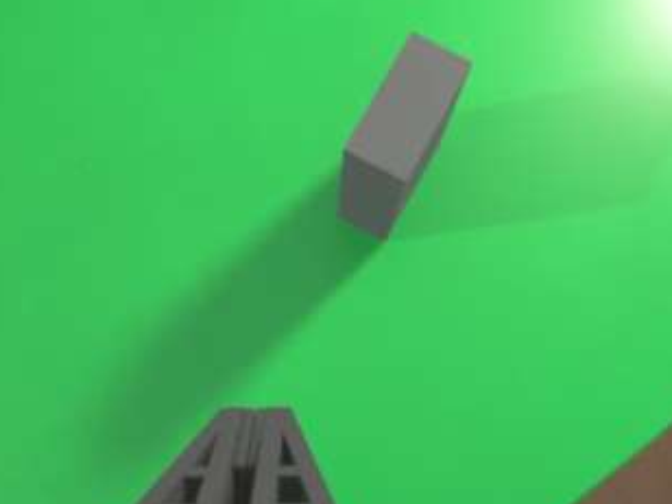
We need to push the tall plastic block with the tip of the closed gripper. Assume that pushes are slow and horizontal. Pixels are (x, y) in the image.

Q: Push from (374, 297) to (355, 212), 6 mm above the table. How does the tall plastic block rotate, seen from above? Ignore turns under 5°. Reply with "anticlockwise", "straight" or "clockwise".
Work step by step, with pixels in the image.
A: In the image, it goes mostly up.
The center of mass is at (396, 148). Projected to the push's height, it's at (388, 178).
The push's line passes left of the center of mass.
Pushing up, left of the center of mass, turns it clockwise.
Answer: clockwise
